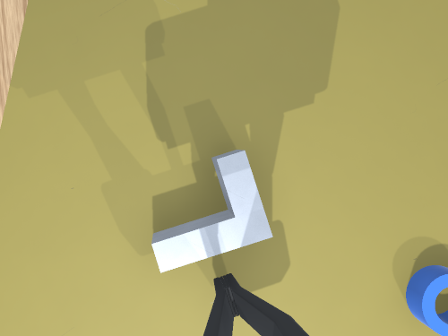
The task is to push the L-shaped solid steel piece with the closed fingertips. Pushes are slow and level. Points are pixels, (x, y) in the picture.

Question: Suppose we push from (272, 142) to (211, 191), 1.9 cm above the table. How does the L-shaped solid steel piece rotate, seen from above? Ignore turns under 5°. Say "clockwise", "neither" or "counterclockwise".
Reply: counterclockwise
